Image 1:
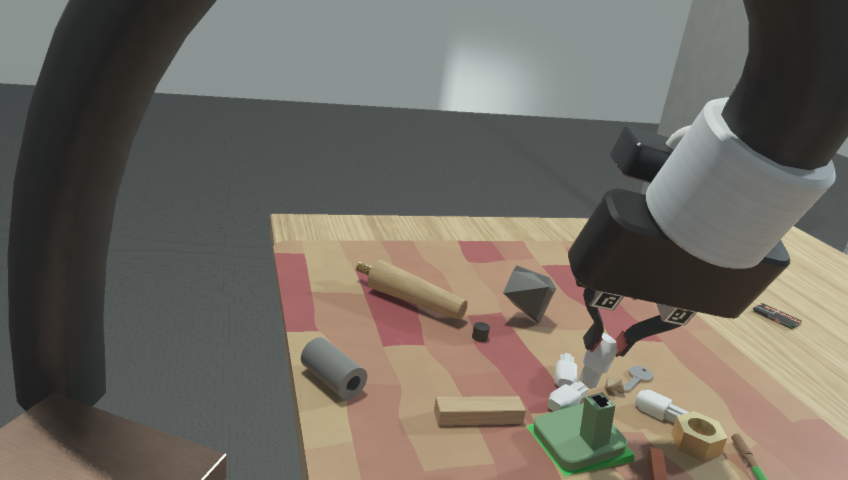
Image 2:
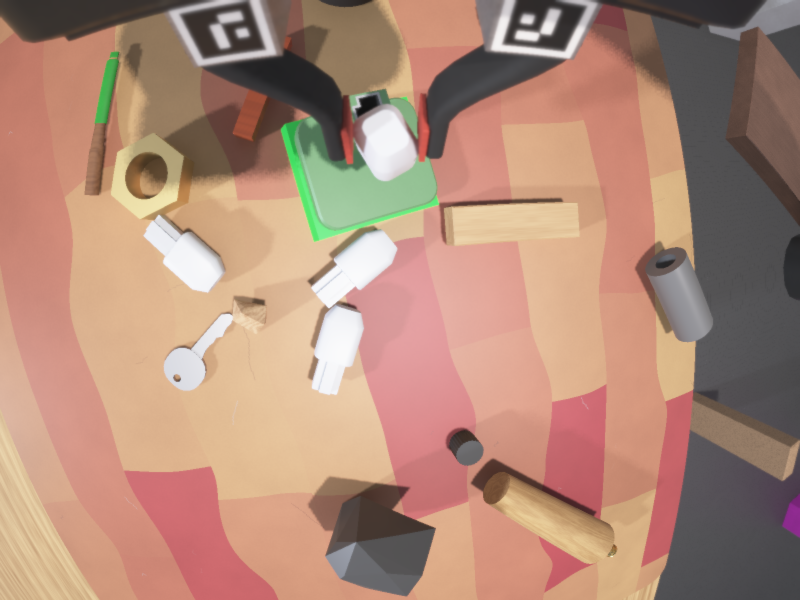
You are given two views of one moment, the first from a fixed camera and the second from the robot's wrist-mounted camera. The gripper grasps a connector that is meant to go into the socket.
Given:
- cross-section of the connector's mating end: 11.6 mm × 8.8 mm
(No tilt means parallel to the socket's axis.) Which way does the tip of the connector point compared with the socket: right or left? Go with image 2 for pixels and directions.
Right

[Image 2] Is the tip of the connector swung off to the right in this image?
Yes.

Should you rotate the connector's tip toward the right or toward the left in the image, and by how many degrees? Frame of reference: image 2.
Toward the left, 16°

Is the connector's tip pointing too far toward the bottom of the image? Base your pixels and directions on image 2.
No

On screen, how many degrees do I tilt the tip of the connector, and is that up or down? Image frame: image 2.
2°, down

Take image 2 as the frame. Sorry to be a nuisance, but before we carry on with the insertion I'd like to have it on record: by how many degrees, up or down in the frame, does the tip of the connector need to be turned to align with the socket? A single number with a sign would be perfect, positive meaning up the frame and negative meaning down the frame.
-2°

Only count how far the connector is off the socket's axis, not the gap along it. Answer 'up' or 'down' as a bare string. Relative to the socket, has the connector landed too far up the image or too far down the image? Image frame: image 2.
down

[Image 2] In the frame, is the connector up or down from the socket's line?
It's down from the line in the frame.

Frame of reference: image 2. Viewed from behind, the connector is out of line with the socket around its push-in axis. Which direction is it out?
Counterclockwise

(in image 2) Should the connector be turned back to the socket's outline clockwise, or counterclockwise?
clockwise

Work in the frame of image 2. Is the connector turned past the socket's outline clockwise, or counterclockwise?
counterclockwise

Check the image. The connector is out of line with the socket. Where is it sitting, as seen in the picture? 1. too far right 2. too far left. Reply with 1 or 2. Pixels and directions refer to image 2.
1

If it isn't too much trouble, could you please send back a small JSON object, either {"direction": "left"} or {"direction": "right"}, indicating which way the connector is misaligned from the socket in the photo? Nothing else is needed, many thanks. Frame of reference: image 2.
{"direction": "right"}

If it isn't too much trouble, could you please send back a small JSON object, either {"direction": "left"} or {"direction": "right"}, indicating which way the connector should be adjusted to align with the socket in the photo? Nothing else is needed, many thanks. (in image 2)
{"direction": "left"}
